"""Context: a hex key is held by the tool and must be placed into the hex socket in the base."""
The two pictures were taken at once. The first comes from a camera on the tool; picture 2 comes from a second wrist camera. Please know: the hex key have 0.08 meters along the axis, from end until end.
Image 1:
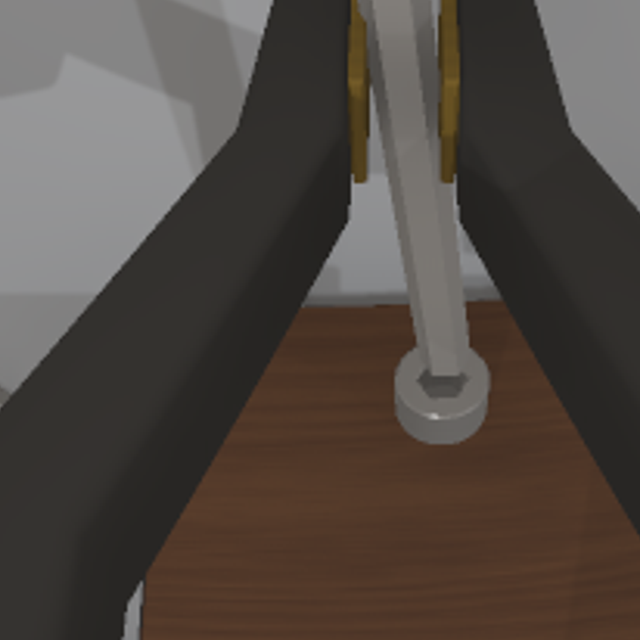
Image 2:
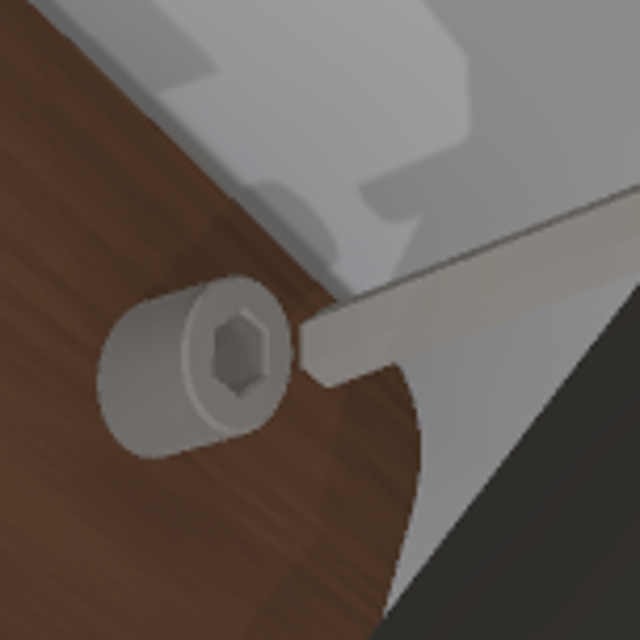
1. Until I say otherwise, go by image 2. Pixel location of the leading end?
x=322, y=348
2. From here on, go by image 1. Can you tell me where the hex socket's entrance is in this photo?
x=442, y=377
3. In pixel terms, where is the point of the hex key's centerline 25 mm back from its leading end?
x=431, y=259
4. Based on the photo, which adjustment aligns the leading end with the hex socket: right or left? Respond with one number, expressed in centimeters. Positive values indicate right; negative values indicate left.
-0.03
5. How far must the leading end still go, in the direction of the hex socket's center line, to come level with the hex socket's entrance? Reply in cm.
0.96 cm
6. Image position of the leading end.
x=445, y=359
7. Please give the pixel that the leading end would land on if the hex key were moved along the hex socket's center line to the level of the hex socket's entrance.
x=443, y=390
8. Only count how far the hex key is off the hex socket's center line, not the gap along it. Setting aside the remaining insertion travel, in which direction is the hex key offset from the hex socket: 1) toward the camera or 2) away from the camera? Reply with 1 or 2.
1
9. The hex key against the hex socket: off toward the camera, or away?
toward the camera
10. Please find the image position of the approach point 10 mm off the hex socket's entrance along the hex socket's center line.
x=444, y=344
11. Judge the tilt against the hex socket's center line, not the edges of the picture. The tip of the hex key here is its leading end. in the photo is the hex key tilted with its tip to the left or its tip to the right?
right
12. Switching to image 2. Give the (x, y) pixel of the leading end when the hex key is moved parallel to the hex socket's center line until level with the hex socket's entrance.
x=232, y=374
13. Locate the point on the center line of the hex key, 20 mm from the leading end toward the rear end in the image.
x=506, y=277
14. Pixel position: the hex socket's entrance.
x=242, y=352
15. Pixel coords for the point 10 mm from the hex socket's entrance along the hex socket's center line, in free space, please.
x=335, y=324
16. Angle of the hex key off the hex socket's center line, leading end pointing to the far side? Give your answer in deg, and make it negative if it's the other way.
+3.9
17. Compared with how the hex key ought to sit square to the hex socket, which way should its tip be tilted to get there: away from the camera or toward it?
Toward it
